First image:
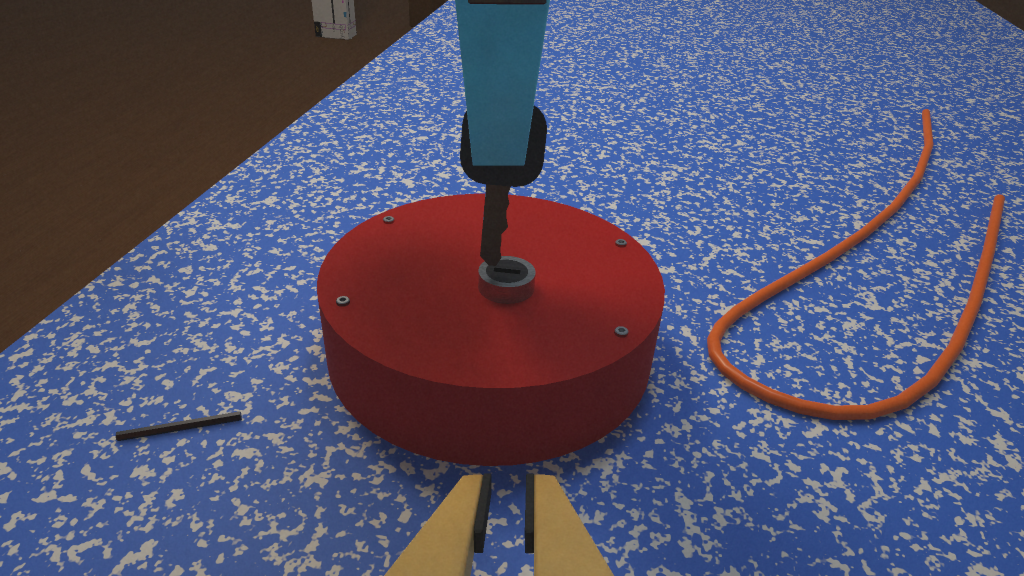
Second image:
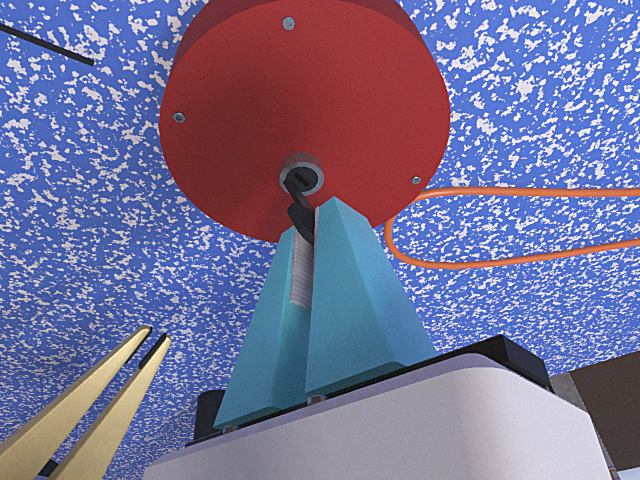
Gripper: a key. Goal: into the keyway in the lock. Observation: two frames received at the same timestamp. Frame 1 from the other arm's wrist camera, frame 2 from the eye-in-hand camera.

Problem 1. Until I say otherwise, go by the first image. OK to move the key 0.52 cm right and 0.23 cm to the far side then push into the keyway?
Not yet. Tilt the key's tail end 3° left and 19° to the near side, pivoting on its tip. Roll it 10° clockwise, as seen from its tail end. Then make that move, and slide it straight in.
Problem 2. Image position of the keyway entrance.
(507, 271)
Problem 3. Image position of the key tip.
(492, 264)
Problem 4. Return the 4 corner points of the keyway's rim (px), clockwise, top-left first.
(494, 267), (520, 270), (519, 274), (493, 271)
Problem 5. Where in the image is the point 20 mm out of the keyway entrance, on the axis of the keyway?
(509, 220)
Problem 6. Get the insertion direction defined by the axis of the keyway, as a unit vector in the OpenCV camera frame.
[-0.04, 0.82, 0.57]
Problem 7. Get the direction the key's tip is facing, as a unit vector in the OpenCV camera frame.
[-0.10, 0.96, 0.26]
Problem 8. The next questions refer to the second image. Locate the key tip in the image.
(289, 182)
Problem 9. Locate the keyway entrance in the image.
(301, 179)
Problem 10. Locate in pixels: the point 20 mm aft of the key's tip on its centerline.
(304, 204)
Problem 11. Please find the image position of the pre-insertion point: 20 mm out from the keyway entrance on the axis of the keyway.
(304, 210)
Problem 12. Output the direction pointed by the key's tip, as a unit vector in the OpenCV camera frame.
[-0.35, -0.56, 0.76]
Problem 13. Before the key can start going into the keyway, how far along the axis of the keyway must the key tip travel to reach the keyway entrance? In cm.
0.37 cm
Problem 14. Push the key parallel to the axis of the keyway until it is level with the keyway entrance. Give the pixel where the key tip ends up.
(289, 176)
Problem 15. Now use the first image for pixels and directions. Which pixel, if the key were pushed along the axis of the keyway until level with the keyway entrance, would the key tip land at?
(491, 274)
